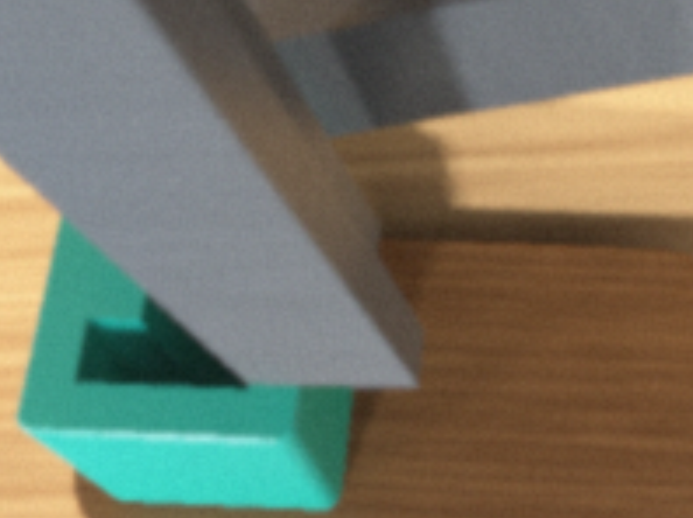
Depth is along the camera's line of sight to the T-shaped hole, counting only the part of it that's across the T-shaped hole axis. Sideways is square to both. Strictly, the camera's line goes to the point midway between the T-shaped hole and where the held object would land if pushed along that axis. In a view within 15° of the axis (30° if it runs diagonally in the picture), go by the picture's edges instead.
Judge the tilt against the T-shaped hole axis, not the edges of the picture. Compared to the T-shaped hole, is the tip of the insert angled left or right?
Right.

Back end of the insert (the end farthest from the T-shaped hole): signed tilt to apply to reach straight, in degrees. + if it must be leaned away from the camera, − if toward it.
-4°

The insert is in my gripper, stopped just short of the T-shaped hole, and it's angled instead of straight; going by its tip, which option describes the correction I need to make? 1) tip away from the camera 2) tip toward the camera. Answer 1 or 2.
1

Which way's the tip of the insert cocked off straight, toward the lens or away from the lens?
Toward

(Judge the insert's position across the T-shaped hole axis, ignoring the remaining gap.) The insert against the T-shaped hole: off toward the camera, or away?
toward the camera

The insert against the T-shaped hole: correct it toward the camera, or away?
away

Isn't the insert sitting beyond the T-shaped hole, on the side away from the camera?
No

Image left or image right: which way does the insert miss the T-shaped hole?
Image right
